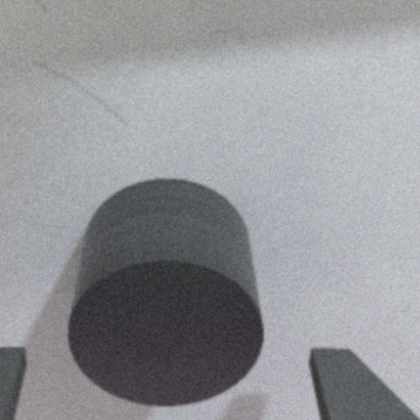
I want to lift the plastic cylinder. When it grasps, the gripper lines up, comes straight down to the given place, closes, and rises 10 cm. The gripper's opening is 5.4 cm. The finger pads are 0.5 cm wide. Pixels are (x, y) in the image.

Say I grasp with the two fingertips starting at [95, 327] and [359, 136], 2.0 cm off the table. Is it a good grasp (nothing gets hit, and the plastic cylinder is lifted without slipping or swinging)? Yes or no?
No
